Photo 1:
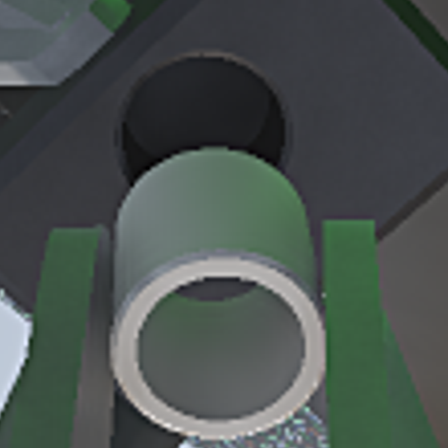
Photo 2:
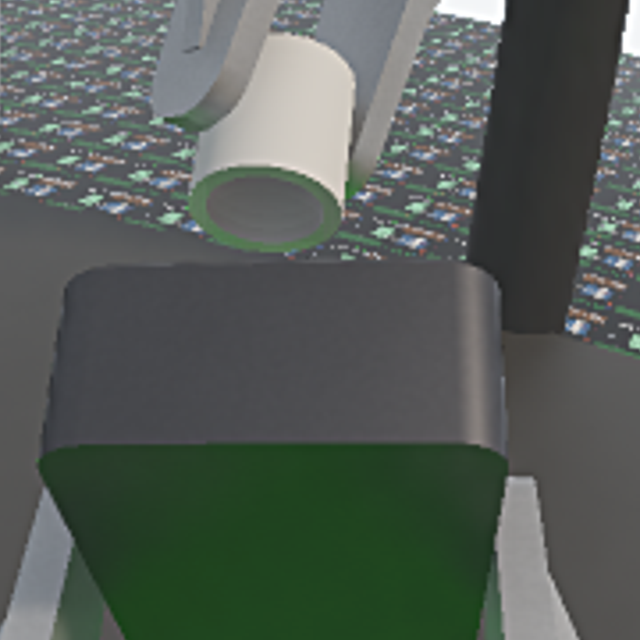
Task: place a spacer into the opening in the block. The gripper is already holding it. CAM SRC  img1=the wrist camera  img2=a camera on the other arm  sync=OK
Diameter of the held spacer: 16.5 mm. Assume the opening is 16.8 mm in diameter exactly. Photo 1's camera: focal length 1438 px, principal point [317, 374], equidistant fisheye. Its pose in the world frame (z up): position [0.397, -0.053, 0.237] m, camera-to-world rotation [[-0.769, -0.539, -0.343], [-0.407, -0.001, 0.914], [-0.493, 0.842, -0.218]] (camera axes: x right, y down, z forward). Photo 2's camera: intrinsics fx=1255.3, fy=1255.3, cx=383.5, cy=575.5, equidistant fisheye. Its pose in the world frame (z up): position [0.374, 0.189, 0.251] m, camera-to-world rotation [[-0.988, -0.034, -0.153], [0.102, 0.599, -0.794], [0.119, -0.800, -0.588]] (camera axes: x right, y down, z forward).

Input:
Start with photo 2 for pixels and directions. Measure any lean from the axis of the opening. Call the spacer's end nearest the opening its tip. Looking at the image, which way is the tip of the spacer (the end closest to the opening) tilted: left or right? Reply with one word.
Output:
left
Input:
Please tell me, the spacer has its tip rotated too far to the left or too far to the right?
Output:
Too far to the left.
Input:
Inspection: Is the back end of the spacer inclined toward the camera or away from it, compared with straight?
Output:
The back end is inclined 6° toward the camera.
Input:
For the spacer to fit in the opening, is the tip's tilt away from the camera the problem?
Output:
Yes
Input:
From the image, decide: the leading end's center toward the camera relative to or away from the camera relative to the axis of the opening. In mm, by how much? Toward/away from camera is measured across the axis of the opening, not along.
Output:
1.7 mm toward
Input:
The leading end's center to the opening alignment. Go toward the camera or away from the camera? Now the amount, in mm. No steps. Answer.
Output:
1.7 mm away
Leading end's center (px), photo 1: [212, 237]
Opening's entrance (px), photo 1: [204, 137]
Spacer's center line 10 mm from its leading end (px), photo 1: [216, 293]
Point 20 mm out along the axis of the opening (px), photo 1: [217, 200]
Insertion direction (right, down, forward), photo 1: [-0.13, -0.43, 0.89]
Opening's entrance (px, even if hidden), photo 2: [248, 422]
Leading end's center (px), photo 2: [264, 210]
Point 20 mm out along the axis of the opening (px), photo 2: [258, 259]
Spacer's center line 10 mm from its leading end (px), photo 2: [274, 137]
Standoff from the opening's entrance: 25.3 mm
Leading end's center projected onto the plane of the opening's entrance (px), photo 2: [251, 413]
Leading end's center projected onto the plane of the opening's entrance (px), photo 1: [195, 151]
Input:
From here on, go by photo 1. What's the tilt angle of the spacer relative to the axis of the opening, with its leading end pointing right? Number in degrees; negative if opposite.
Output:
3
